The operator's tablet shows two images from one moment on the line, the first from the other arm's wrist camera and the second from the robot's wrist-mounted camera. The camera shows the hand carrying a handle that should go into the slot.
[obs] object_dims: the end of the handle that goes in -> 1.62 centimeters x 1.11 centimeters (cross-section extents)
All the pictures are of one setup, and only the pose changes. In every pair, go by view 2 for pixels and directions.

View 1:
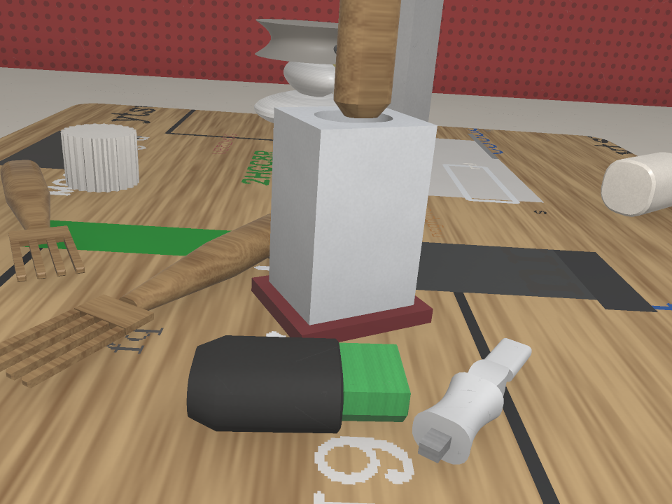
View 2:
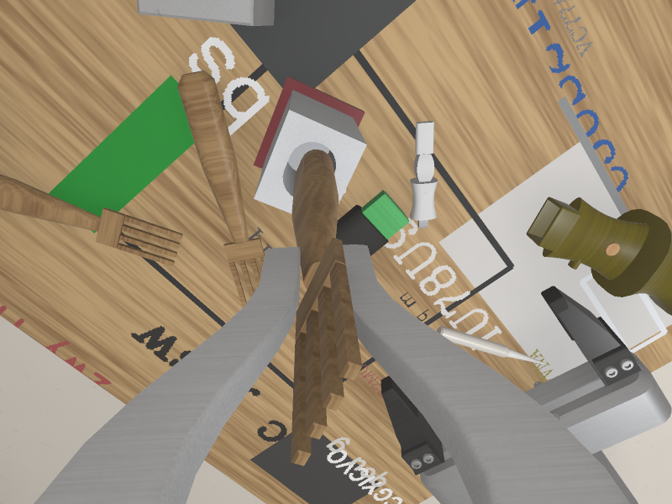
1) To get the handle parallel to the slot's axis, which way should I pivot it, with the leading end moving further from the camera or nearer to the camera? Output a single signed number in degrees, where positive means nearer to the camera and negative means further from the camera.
0
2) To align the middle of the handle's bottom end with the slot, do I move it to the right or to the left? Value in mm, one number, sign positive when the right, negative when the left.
-2
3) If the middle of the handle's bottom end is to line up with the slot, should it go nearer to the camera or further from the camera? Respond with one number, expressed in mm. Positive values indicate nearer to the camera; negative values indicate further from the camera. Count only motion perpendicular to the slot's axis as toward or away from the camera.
-1
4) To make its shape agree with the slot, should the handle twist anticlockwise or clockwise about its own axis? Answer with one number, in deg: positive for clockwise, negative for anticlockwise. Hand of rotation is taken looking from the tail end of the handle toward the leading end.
0
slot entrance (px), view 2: [309, 172]

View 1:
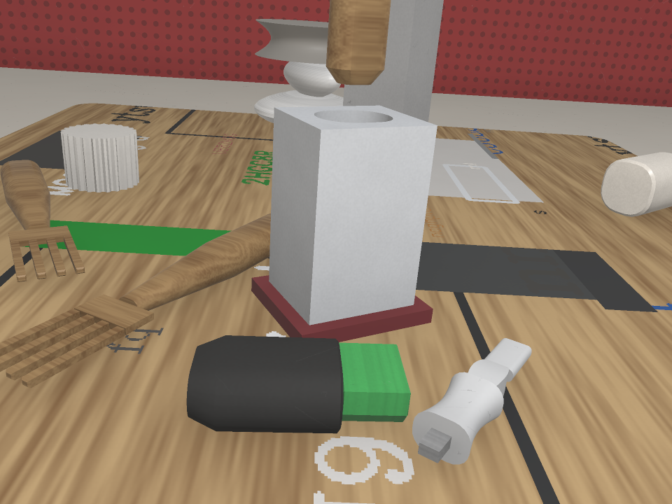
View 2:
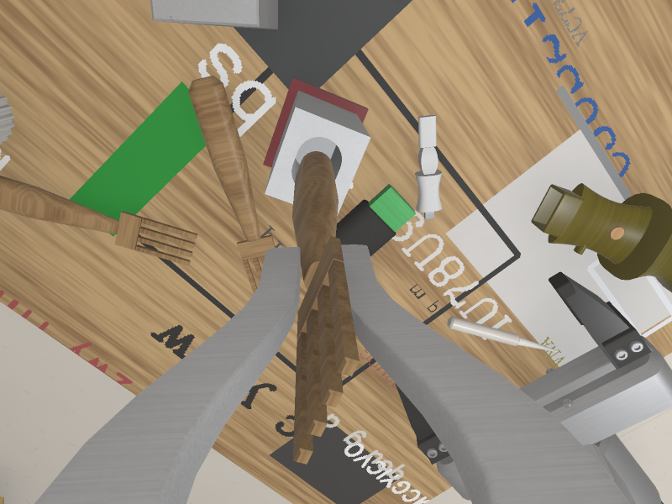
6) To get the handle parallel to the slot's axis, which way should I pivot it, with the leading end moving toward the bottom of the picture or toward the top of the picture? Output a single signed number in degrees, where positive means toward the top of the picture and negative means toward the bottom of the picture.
0
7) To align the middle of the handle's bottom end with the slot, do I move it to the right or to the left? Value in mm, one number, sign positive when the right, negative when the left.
1
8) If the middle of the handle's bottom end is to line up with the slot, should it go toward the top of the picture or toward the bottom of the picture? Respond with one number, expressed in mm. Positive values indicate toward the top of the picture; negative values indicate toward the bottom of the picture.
-1
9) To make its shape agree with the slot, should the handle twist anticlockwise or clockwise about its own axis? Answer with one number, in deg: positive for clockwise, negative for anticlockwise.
0
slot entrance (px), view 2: [316, 166]
